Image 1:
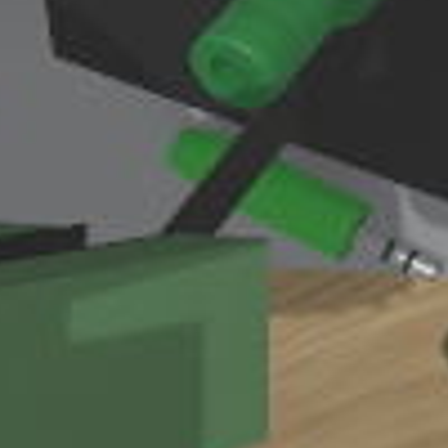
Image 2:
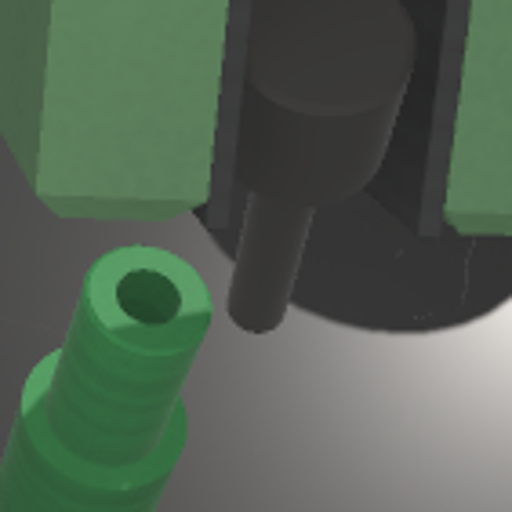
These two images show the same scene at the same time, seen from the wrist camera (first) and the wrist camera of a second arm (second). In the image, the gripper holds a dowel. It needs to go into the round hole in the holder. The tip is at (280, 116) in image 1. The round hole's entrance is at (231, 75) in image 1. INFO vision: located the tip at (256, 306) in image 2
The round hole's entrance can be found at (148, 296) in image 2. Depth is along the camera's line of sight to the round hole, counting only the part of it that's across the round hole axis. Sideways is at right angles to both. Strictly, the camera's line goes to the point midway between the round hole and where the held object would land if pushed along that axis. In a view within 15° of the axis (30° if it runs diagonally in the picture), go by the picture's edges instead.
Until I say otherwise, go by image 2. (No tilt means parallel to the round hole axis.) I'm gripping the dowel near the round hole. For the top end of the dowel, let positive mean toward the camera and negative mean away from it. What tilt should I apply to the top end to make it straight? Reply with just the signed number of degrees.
-12
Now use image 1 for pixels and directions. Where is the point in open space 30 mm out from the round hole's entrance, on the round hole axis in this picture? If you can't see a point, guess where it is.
(57, 277)
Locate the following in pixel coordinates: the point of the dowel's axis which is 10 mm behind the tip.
(223, 189)
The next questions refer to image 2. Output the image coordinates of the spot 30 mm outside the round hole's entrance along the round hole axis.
(242, 47)
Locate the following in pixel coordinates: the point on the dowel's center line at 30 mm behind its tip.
(304, 109)
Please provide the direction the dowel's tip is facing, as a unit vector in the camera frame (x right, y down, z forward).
[0.09, 0.53, 0.84]
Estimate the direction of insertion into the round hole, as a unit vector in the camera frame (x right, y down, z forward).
[-0.08, 0.65, 0.75]
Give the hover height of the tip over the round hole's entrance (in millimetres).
3.3 mm
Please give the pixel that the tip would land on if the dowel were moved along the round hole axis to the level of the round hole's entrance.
(245, 329)
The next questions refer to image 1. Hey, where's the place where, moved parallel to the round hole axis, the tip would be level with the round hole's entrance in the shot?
(296, 96)
